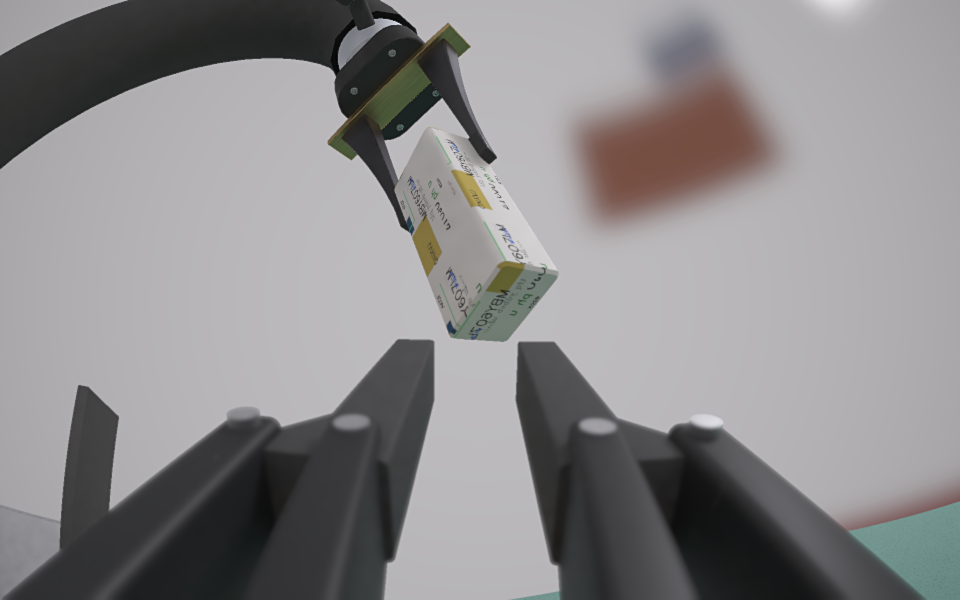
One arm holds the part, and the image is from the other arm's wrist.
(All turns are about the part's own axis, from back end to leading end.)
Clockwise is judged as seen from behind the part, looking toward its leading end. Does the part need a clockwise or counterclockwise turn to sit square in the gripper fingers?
counterclockwise

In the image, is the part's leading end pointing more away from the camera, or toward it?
toward
